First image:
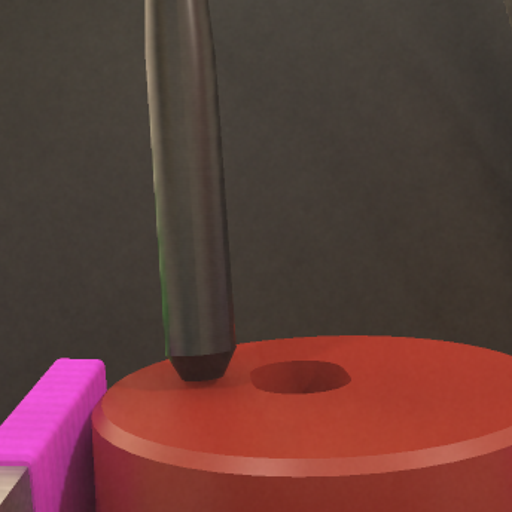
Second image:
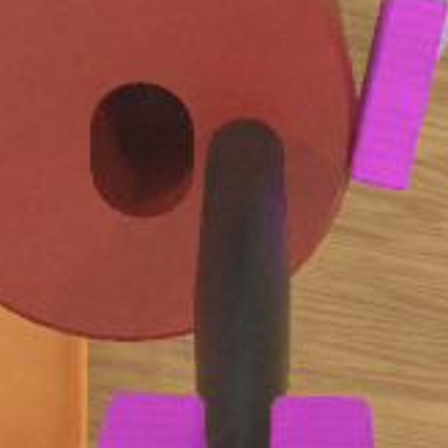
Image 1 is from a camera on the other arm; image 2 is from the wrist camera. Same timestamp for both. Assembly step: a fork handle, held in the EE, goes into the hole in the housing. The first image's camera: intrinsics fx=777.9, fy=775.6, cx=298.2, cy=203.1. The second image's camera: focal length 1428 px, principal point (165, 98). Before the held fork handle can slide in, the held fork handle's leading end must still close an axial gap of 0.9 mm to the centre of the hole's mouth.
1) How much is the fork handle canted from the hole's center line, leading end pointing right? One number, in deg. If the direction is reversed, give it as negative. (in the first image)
1

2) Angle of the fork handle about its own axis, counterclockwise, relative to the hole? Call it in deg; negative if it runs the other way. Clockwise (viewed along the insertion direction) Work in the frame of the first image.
0

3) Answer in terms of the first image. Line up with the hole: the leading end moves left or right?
Right

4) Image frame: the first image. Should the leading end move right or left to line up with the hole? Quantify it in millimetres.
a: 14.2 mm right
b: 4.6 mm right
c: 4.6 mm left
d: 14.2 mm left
a

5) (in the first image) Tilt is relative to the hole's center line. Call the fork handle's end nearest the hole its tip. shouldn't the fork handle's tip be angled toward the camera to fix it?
no

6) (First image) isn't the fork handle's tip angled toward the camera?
yes
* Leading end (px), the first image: (202, 375)
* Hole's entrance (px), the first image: (299, 375)
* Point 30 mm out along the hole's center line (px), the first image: (290, 173)
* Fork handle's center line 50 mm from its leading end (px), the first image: (179, 40)
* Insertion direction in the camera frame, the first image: [0.04, 1.00, 0.03]
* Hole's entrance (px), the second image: (142, 150)
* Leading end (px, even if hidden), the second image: (245, 160)
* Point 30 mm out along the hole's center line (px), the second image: (116, 221)
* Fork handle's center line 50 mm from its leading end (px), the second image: (242, 338)
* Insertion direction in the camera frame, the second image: [0.08, -0.24, 0.97]
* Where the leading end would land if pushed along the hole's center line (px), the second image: (245, 159)
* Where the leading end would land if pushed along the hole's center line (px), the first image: (203, 381)

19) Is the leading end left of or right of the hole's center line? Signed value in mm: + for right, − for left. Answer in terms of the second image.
14.0

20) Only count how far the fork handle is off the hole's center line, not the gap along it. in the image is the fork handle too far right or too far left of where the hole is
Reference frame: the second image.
too far right

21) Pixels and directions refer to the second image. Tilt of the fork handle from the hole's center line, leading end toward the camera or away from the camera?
Toward
